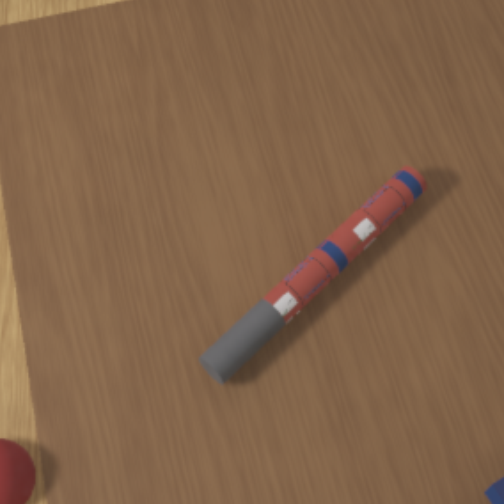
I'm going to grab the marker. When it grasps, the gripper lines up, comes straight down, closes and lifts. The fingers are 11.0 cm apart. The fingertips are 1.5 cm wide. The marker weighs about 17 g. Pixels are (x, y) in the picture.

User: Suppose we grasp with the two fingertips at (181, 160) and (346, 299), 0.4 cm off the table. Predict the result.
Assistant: It's held firmly, and lifts cleanly.
